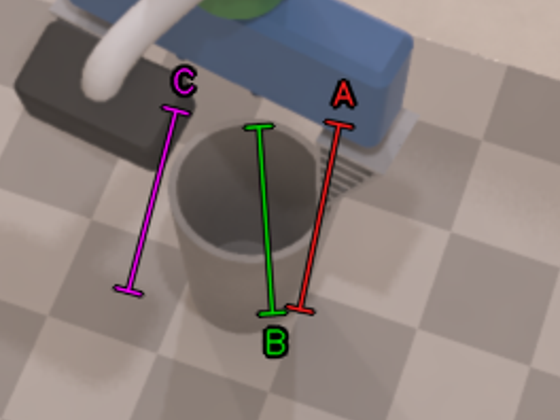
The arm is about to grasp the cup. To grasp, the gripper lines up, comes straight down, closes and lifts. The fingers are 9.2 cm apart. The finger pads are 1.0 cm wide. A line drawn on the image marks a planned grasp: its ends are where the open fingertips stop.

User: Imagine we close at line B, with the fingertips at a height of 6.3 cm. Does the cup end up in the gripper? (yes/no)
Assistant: yes
